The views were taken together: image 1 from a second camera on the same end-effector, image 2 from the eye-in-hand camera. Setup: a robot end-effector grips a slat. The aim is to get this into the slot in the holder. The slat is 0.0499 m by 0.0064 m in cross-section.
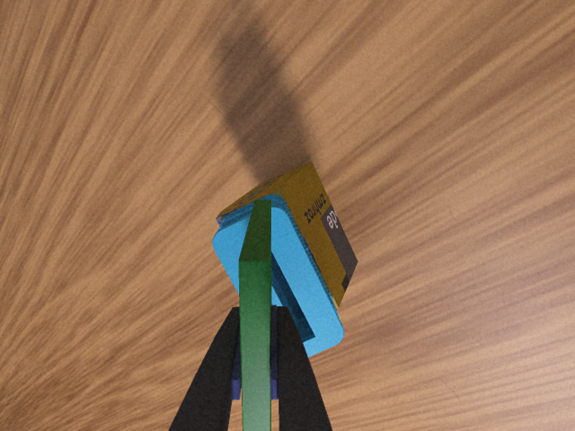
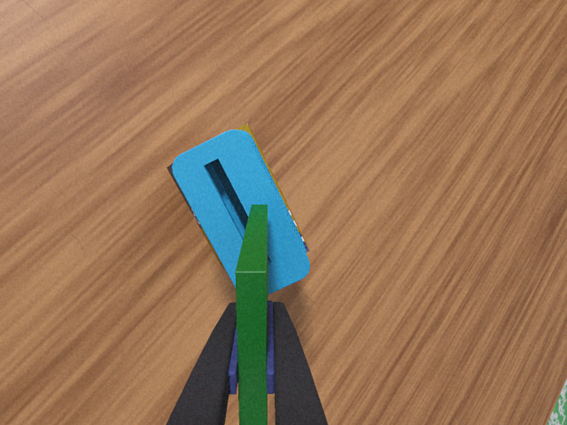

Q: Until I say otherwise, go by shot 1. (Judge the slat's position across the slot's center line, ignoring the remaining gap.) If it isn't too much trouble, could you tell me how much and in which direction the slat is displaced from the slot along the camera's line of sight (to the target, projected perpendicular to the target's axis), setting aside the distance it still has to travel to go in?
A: 18.8 mm toward the camera
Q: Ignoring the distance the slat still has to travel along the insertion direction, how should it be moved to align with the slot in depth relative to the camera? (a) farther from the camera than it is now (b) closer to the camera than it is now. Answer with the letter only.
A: a
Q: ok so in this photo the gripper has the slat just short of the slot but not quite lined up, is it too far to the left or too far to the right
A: too far to the left
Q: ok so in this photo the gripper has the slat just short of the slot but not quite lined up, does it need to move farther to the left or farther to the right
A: farther to the right
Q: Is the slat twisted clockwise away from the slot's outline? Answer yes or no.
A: Yes
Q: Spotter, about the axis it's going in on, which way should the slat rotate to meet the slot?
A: Counterclockwise
